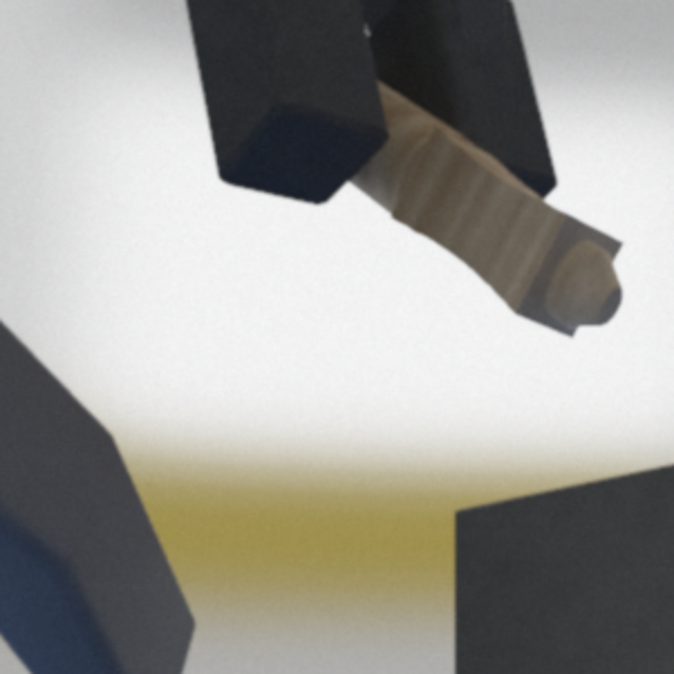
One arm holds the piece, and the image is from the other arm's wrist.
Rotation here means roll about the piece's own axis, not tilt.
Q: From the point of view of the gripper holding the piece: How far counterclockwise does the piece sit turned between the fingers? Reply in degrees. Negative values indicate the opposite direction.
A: 10
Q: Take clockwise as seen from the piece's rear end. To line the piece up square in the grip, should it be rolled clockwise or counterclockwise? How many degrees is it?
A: Clockwise, 10°
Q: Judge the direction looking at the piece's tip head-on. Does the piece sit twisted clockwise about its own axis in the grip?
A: Yes
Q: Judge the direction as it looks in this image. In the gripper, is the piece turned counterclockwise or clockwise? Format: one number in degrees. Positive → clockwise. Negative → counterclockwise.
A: 10
